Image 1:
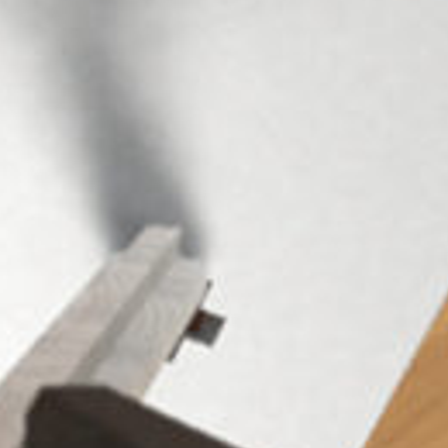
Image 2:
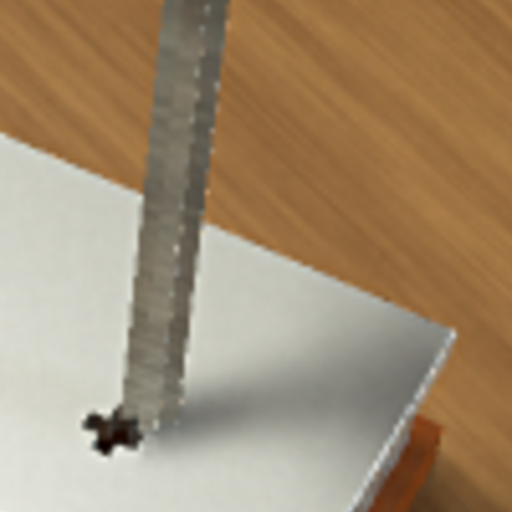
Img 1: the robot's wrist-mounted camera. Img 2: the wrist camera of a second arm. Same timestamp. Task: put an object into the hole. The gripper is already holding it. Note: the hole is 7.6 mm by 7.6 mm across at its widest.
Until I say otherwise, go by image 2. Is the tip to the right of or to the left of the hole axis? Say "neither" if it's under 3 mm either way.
Right

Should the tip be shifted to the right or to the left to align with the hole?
Left

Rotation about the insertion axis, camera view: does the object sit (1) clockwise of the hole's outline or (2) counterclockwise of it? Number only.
2

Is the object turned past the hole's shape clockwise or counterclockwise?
counterclockwise

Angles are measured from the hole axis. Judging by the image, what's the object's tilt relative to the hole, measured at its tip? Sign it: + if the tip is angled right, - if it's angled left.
-1.9°

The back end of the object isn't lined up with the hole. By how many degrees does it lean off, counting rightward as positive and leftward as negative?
+1.9°

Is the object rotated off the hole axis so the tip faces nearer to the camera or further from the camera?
Nearer

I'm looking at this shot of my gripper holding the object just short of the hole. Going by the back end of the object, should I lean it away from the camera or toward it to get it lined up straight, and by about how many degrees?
Toward the camera, 21.8°

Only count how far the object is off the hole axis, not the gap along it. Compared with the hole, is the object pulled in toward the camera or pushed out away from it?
Pushed out

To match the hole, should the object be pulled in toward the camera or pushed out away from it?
Pulled in

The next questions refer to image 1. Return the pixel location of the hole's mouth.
[176, 316]

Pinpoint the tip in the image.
[160, 269]

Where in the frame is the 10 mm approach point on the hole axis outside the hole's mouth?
[212, 350]

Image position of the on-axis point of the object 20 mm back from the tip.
[120, 325]

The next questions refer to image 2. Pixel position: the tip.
[149, 415]

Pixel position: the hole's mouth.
[113, 430]

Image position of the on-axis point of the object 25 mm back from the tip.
[170, 235]

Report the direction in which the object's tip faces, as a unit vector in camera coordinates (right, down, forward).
[-0.08, 0.77, 0.63]

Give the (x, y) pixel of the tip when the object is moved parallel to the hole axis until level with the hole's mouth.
[149, 422]

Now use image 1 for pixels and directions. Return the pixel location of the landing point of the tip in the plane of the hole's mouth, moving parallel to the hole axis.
[156, 265]

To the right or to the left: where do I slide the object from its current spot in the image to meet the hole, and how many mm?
To the right, 2 mm

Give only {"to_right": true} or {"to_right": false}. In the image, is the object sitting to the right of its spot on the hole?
{"to_right": false}

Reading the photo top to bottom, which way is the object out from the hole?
Toward the top
